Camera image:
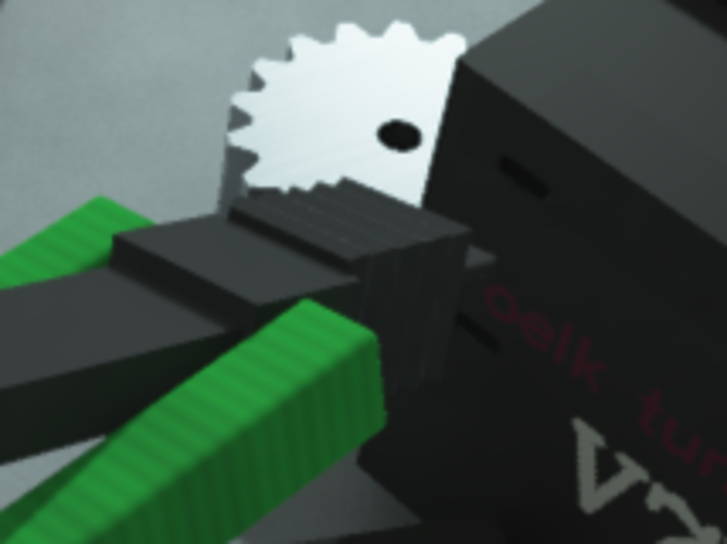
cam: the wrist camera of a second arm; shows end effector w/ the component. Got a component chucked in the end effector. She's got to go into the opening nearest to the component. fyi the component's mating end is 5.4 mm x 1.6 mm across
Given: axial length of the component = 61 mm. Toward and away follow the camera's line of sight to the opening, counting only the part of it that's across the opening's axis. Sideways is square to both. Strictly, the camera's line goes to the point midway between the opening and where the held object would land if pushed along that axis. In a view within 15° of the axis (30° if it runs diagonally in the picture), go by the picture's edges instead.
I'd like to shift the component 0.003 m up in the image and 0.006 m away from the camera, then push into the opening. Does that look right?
No. Swing the component's tail end 14° down in the image and 17° away from the camera, pivoting on its tip. Turn it 17° clockwise, as seen from its tail end. Then make that move, and push it straight in.

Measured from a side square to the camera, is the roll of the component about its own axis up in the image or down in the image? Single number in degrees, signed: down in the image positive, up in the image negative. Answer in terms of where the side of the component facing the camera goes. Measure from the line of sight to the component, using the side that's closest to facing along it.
+31

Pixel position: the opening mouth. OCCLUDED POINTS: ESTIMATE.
[523, 178]

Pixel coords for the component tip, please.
[478, 255]

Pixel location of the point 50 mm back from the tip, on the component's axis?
[53, 360]

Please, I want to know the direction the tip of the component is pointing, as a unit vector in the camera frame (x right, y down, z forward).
[0.75, -0.17, 0.64]

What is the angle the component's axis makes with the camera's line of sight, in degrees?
38°

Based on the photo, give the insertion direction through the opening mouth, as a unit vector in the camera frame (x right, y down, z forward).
[0.76, -0.49, 0.44]

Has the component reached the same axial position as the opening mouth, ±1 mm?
No

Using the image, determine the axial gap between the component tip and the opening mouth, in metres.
0.014 m

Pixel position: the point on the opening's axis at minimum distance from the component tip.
[424, 247]

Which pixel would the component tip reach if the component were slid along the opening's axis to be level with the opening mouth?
[578, 184]

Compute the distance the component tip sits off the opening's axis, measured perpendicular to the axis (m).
0.007 m
